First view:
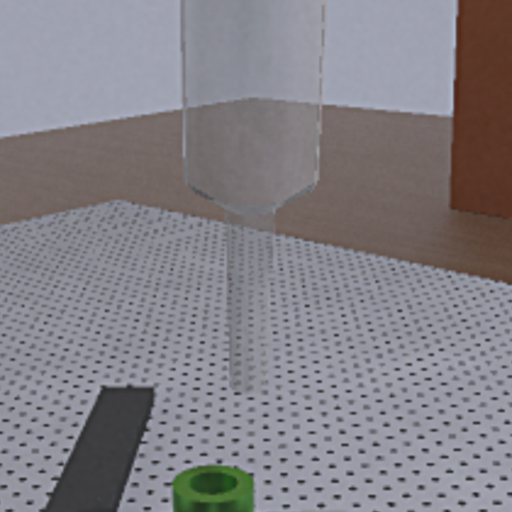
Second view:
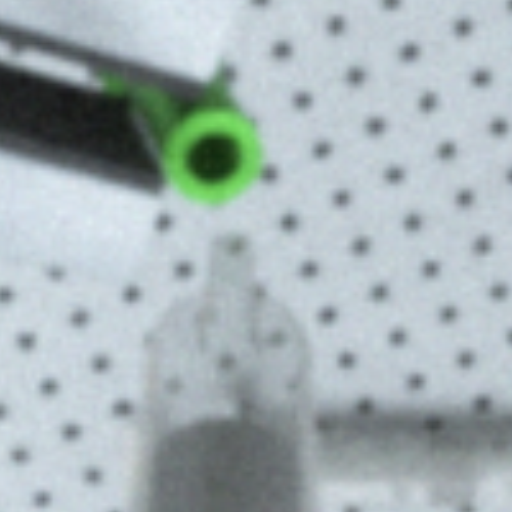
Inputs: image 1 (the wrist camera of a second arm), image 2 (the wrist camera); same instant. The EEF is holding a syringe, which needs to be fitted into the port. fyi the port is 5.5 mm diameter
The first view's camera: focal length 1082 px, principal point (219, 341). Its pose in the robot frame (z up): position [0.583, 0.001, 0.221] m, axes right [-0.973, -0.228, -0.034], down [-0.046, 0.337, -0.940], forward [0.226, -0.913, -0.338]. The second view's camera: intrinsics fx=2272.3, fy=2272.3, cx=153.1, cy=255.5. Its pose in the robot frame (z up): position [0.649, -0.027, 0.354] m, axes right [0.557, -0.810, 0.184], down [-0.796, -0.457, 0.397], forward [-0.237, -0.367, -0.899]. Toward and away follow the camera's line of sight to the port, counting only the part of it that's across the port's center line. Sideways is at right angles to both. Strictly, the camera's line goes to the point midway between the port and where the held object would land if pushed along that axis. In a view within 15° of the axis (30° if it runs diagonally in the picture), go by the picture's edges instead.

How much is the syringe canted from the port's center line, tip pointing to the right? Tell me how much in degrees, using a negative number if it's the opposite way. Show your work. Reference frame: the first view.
Tip at (247, 383)
30 mm back along its center line: (251, 120)
If it were straight, that would be at (246, 101)
The difference has a component of 3.3 px to the right
At about 10.43 px/mm, that's 3.3 / 10.43 = 0.3 mm
Its tail end leans asin(0.3 / 30) = 1° that way, so its tip points to the left
Final answer: -1
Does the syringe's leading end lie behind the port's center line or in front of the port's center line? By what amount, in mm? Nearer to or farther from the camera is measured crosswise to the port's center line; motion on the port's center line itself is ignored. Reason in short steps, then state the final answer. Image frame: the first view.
The first view: tip at (247, 383), port at (213, 482)
The second view: tip at (232, 250), port at (214, 158)
Let g be the gap along the axis, d the offset away from the first view's camera, and s the offset to the right in the first view
s ≈ 3.9 mm
In the first view it looks 10.5 mm out along the axis: 0.89 g + 0.45 d - 0.01 s = 10.5
In the second view it looks -2.5 mm across the axis (right is positive): 0.66 d - 0.75 s = -2.5
Solving: g = 11.5 mm, d = 0.6 mm
Final answer: 0.6 mm behind
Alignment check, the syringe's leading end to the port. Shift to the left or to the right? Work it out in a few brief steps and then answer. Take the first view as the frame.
Tip at (247, 383), port at (213, 482)
Gap along the axis ≈ 11.5 mm
Pushed straight in, it lands at (248, 479)
Its miss has a component of 35.4 px to the right
Scale that way ≈ 8.99 px/mm
Offset = 35.4 / 8.99 = 3.9 mm
Final answer: left
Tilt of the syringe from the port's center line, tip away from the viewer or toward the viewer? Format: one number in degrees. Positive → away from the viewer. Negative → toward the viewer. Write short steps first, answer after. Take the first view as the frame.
If it were straight, the syringe would be seen about 68° from end-on
It's seen about 55° from end-on
Its tail end leans 68 - 55 = 13° toward the viewer, so its tip points away from the viewer
Final answer: 13
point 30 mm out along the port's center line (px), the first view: (208, 217)
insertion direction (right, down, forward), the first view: [0.01, 0.94, 0.33]
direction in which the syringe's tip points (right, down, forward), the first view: [0.00, 0.84, 0.55]
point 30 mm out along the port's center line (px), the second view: (291, 301)
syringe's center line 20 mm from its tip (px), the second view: (229, 339)
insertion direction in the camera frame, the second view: [-0.18, -0.42, 0.89]
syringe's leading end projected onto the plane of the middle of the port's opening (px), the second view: (205, 198)
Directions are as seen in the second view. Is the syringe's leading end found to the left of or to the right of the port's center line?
left
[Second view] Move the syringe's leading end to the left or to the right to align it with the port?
right
